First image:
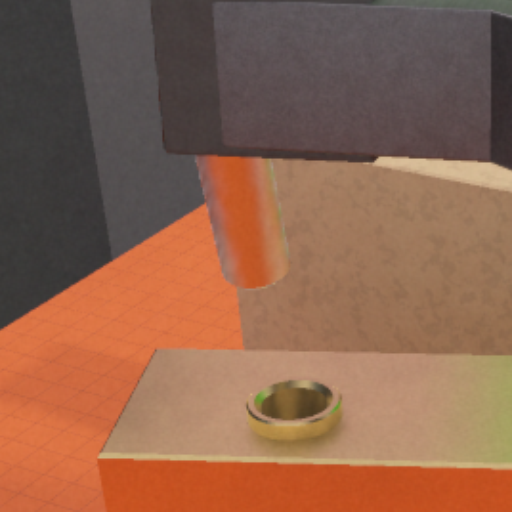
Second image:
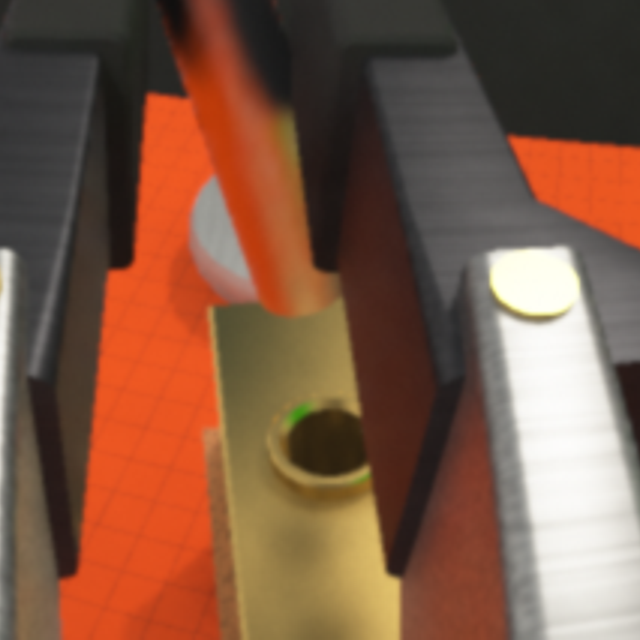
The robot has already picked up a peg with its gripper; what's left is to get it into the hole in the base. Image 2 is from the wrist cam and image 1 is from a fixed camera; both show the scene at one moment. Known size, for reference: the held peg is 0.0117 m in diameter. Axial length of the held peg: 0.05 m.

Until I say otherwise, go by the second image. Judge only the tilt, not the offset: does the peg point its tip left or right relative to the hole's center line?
right
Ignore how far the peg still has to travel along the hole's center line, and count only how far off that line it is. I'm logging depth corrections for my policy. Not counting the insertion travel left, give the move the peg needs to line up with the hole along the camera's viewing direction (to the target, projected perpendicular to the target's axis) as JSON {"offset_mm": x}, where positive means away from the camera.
{"offset_mm": -3}
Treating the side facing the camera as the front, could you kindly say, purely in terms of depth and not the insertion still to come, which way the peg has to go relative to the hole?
Toward the front
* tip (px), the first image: (257, 273)
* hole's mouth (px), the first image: (293, 399)
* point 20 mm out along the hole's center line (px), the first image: (283, 299)
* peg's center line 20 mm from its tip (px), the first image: (236, 173)
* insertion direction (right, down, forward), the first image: [0.02, 0.85, 0.53]
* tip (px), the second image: (305, 289)
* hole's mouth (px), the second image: (330, 436)
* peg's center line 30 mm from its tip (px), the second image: (244, 92)
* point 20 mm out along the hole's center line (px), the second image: (332, 340)
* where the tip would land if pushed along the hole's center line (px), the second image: (307, 420)
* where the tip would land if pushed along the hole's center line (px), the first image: (272, 407)
